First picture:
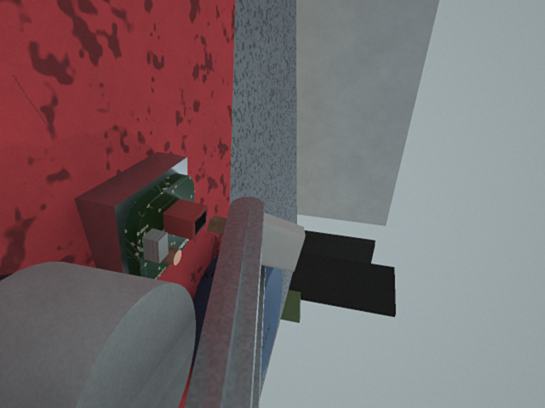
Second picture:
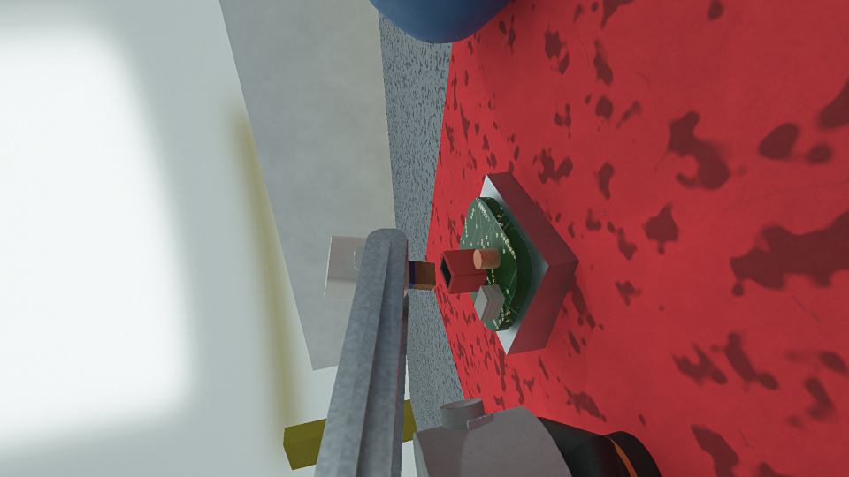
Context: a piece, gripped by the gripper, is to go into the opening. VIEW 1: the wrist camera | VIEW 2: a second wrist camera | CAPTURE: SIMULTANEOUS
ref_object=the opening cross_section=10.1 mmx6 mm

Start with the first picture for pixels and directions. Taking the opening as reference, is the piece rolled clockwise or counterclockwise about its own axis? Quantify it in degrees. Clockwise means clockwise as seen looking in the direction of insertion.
20 degrees clockwise
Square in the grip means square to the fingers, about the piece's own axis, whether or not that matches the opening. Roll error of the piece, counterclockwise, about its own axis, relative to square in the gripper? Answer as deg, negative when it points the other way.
-26
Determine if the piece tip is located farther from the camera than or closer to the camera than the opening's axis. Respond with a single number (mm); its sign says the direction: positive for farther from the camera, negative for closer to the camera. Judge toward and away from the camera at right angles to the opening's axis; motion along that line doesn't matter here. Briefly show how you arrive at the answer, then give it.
The first picture: tip at (210, 222), opening at (200, 222)
The second picture: tip at (433, 276), opening at (445, 272)
Let g be the gap along the axis, d the offset away from the first picture's camera, and s the offset downward in the first picture
s ≈ -1.1 mm
In the first picture it looks 3.9 mm out along the axis: 0.94 g + 0.35 d = 3.9
In the second picture it looks 1.3 mm across the axis (down is positive): -0.99 d - 0.13 s = 1.3
Solving: g = 4.6 mm, d = -1.2 mm
Answer: -1.2
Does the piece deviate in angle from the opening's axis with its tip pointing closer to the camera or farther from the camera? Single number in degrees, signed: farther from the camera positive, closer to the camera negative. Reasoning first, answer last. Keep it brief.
If it were straight, the piece would be seen about 71° from end-on
It's seen about 81° from end-on
Its back end leans 81 - 71 = 10° farther from the camera, so its tip points closer to the camera
Answer: -10
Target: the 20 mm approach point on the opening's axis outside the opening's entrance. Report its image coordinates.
(245, 234)
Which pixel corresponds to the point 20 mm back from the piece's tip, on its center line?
(256, 236)
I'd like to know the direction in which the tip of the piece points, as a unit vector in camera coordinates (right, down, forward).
[-0.96, -0.28, -0.02]
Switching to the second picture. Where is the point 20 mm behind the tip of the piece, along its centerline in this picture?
(380, 271)
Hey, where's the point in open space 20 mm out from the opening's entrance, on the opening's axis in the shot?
(392, 276)
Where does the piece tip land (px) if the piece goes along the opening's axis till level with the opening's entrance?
(445, 275)
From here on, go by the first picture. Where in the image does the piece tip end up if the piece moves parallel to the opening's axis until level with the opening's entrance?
(200, 219)
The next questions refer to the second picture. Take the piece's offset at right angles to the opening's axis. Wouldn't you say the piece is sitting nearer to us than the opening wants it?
No
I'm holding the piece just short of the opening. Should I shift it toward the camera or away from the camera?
I should shift it toward the camera.
